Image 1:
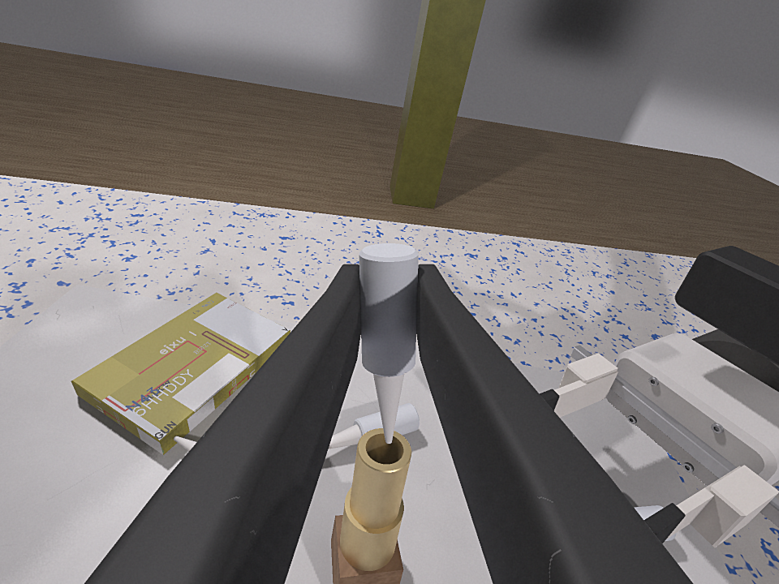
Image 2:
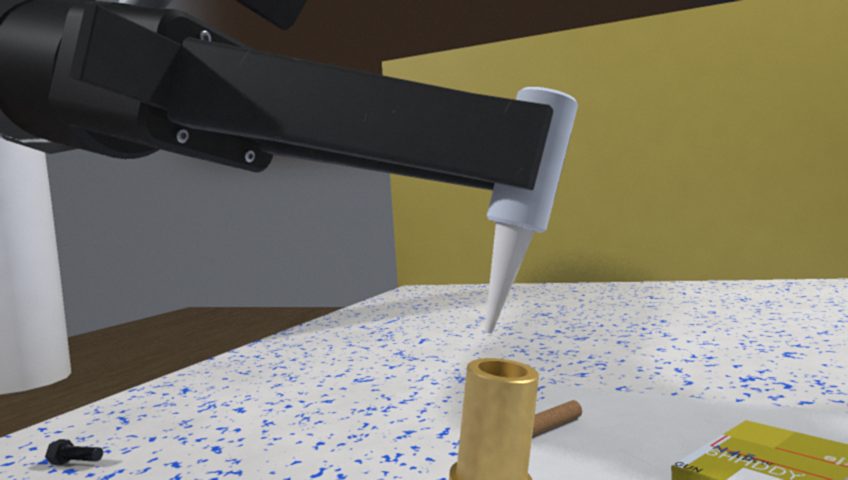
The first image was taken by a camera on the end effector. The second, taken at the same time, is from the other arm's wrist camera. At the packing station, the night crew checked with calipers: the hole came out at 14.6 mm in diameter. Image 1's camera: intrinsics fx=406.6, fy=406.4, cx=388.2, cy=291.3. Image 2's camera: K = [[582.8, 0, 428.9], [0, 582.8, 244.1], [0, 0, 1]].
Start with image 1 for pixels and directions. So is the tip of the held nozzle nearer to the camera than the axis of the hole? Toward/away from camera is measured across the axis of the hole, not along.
yes

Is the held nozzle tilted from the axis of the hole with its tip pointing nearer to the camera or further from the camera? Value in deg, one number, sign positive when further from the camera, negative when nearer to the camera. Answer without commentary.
-5

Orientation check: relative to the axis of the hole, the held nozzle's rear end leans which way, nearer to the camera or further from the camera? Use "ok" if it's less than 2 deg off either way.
further

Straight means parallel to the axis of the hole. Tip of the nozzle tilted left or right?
Right

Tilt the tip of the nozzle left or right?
Left
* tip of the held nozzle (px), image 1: [388, 441]
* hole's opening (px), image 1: [384, 448]
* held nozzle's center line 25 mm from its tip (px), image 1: [388, 382]
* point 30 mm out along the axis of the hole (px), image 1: [395, 387]
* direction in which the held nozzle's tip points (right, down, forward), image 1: [0.00, 0.93, 0.36]
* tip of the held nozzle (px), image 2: [488, 332]
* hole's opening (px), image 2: [503, 368]
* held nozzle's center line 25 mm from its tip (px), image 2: [509, 249]
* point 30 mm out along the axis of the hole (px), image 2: [514, 267]
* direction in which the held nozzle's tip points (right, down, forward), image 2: [-0.24, 0.97, 0.03]
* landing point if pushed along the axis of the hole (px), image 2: [485, 365]
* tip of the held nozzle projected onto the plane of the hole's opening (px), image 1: [385, 460]

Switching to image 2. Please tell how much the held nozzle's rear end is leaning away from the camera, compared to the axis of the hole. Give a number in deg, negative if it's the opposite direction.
+5

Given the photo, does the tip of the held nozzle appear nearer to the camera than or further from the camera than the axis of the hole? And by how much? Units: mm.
1.5 mm further

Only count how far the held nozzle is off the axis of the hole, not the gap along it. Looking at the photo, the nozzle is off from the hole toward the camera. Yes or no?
No
